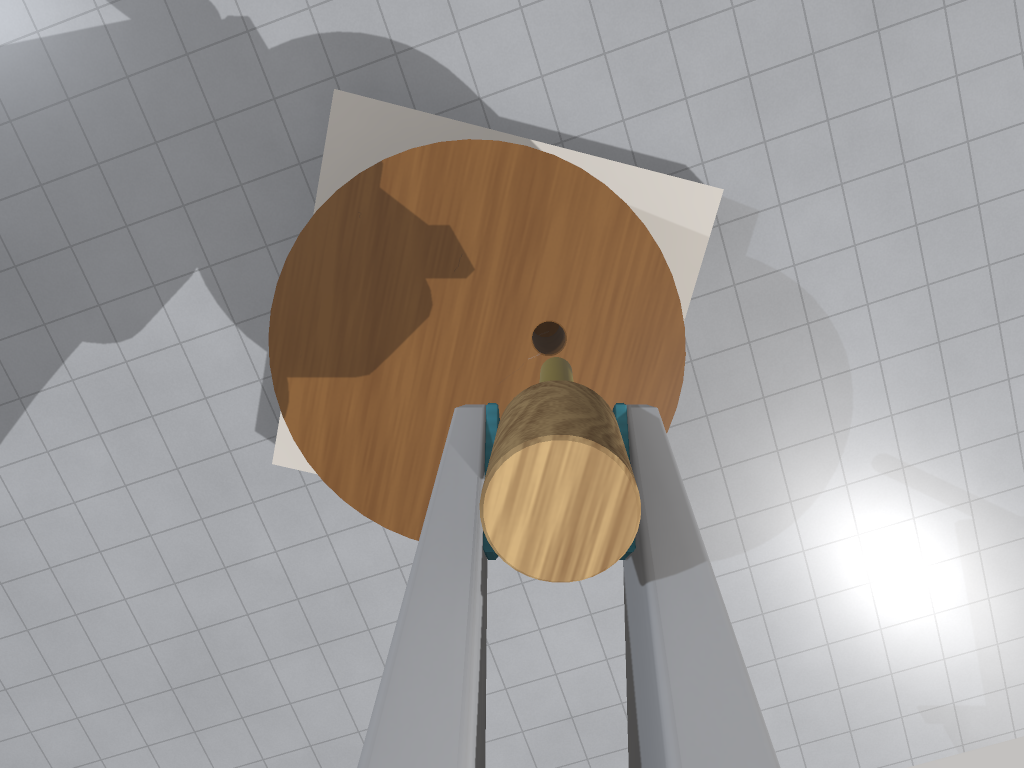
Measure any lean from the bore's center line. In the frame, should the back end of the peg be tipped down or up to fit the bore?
up
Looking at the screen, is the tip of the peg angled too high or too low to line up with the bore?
Too high
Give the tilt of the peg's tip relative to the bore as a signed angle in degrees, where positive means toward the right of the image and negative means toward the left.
+2.4°
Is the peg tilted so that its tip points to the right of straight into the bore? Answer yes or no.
yes
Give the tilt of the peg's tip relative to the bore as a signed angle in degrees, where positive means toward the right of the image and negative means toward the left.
+2.4°
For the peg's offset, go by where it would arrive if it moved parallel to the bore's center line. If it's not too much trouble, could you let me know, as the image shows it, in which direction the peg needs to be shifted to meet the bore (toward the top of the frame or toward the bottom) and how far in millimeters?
Toward the top of the frame, 1.4 mm
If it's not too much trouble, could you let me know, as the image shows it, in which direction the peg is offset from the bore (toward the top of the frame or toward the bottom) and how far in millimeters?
Toward the bottom of the frame, 1.4 mm
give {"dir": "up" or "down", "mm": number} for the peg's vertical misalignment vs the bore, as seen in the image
{"dir": "down", "mm": 1.4}
